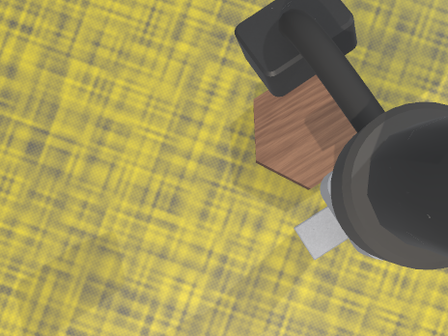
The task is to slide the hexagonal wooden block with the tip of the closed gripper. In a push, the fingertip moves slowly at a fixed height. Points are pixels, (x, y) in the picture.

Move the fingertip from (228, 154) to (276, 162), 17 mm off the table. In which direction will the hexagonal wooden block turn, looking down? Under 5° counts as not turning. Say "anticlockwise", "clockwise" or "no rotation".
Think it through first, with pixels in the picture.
In the picture, it goes mostly right.
The center of mass is at (306, 129).
The push's line passes below the center of mass.
Pushing right, below the center of mass, turns it counterclockwise.
Answer: anticlockwise
